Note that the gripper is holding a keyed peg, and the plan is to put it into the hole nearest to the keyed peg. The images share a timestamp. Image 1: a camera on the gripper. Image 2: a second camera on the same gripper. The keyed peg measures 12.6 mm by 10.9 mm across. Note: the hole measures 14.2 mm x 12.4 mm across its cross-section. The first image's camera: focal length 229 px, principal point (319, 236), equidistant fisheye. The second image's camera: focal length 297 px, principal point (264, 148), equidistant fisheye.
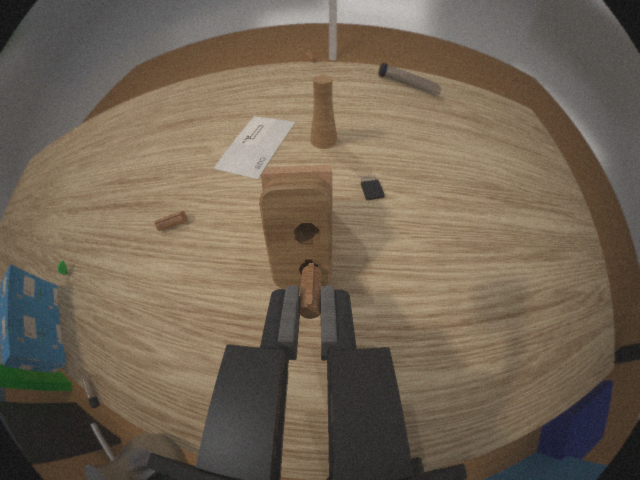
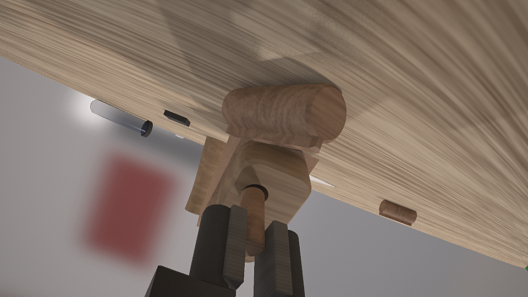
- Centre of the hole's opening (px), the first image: (309, 270)
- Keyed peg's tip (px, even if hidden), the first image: (311, 272)
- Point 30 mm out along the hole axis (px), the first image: (307, 308)
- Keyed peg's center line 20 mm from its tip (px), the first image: (310, 296)
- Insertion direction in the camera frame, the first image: [0.00, -0.51, 0.86]
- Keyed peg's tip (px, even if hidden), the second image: (252, 195)
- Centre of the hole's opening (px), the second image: (255, 194)
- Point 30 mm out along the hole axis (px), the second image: (253, 244)
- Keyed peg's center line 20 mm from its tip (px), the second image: (251, 227)
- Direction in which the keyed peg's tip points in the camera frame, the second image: [0.00, -0.52, 0.86]
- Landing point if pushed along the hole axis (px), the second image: (252, 193)
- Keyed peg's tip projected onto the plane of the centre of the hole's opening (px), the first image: (311, 270)
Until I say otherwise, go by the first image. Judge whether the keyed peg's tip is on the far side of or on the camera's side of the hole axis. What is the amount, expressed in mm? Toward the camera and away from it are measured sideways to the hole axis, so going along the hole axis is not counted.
0.2 mm to the far side
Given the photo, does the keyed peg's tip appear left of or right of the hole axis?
Right
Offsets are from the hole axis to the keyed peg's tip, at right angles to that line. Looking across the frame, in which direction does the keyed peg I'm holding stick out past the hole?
To the right.
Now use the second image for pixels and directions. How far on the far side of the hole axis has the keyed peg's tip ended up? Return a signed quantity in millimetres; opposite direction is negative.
-0.8
